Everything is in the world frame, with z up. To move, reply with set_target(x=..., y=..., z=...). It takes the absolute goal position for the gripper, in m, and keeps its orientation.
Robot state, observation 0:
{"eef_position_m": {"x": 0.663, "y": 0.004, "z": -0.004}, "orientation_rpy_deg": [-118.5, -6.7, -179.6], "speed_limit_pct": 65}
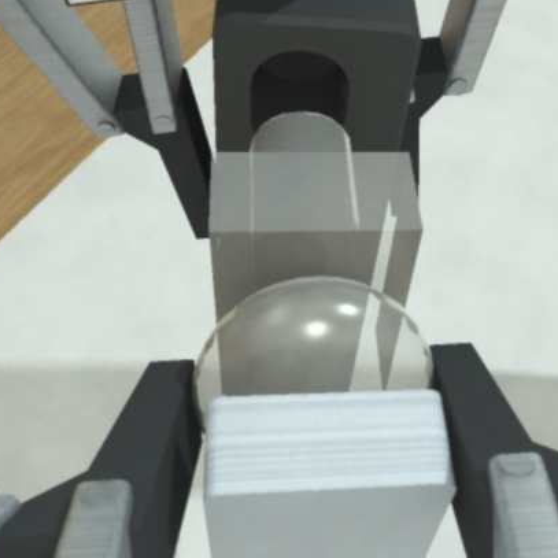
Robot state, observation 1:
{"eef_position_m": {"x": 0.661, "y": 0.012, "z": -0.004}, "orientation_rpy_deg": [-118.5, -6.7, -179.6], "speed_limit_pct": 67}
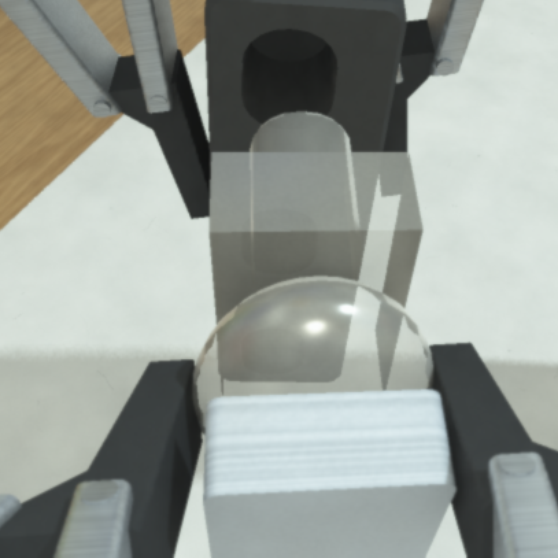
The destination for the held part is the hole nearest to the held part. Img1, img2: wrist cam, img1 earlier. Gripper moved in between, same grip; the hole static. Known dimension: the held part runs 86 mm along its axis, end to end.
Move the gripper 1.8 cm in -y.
set_target(x=0.661, y=-0.006, z=-0.004)

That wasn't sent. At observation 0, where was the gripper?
{"x": 0.663, "y": 0.004, "z": -0.004}
